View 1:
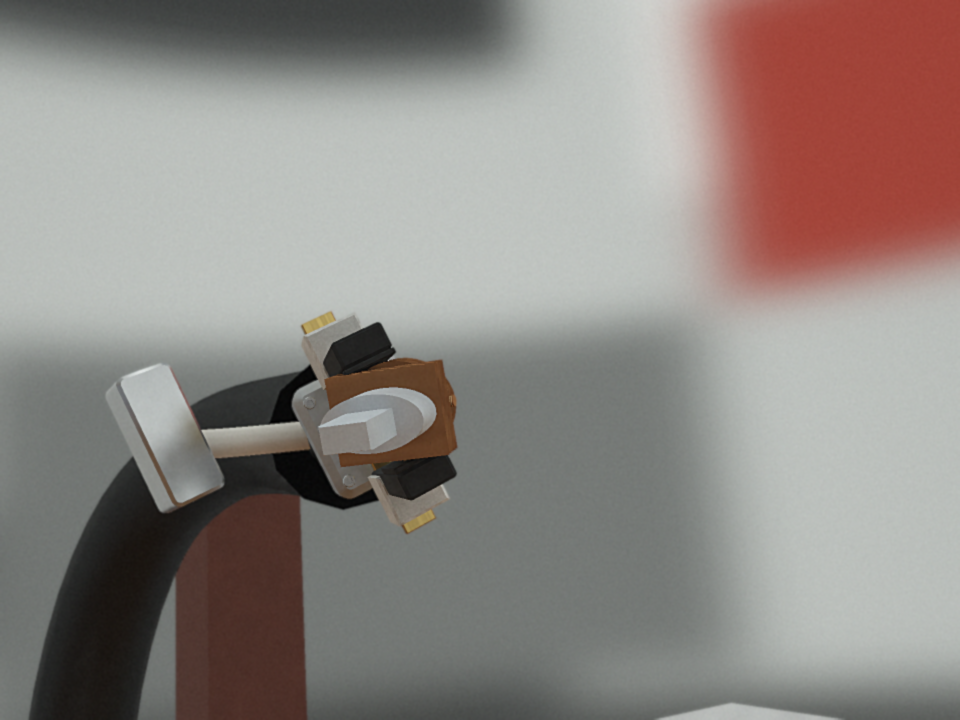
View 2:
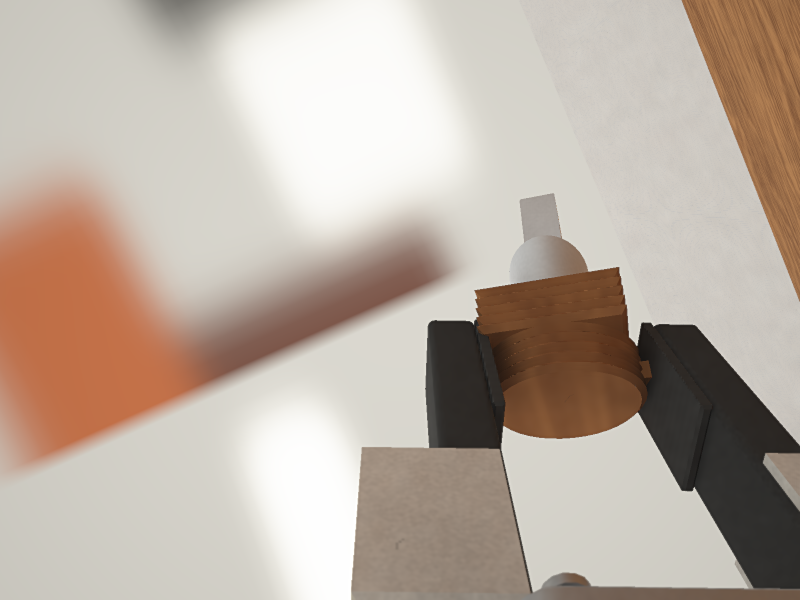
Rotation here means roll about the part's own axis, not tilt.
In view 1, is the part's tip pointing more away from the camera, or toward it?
Toward

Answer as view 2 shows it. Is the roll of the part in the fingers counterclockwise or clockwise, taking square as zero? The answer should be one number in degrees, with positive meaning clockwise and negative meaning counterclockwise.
-17.9

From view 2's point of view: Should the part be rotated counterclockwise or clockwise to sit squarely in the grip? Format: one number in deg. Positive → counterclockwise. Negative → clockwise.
-17.9
